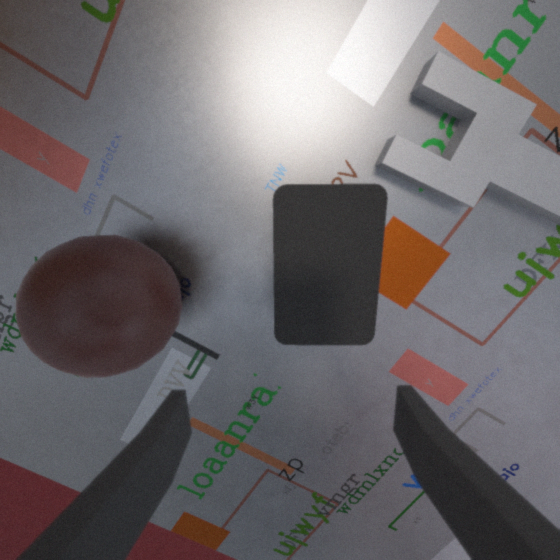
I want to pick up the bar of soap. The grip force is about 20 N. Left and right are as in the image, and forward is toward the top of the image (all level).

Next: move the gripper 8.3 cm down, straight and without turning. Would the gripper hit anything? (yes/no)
yes
